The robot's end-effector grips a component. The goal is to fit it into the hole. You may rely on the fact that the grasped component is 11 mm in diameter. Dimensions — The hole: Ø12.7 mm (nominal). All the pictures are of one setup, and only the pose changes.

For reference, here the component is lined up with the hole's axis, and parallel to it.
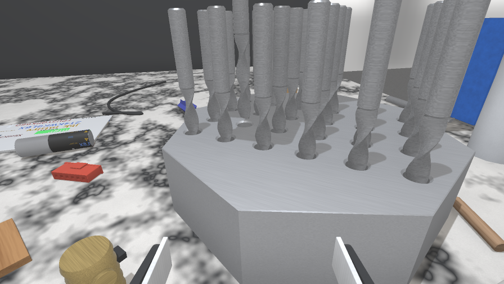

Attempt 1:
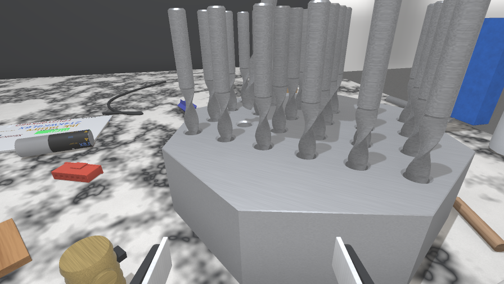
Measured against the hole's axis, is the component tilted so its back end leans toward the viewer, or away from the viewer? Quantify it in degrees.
3 degrees toward
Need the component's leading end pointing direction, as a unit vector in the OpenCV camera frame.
[-0.20, 0.86, 0.46]

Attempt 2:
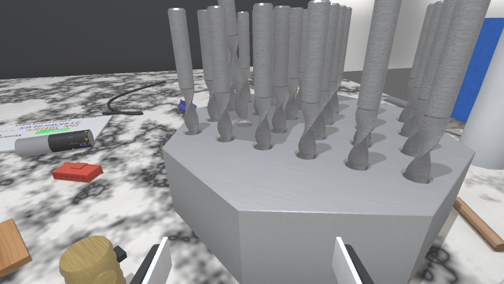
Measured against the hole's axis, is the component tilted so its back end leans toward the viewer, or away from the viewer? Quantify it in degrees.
3 degrees toward
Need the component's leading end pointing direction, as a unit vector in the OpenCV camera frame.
[0.11, 0.87, 0.48]

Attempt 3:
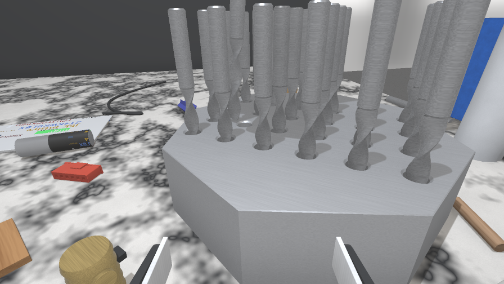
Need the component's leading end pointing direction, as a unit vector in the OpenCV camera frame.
[-0.06, 0.90, 0.43]

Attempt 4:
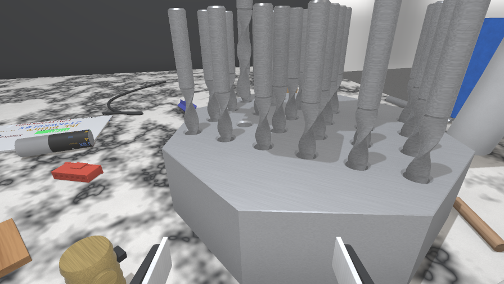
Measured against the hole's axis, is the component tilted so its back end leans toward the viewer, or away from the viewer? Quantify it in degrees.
4 degrees toward
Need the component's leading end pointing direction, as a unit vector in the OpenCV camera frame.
[-0.03, 0.87, 0.50]

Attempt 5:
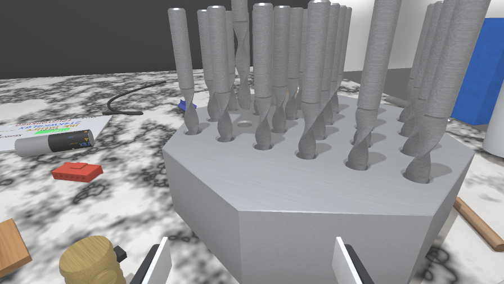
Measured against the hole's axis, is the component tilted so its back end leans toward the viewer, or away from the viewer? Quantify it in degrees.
1 degree toward
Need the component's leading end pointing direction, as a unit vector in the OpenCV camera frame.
[0.03, 0.89, 0.45]

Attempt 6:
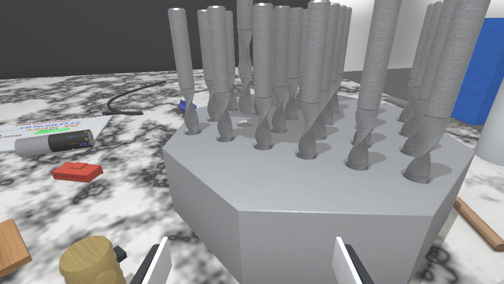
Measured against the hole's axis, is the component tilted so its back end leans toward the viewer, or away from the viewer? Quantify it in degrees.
3 degrees toward
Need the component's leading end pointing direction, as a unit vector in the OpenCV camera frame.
[-0.01, 0.88, 0.48]
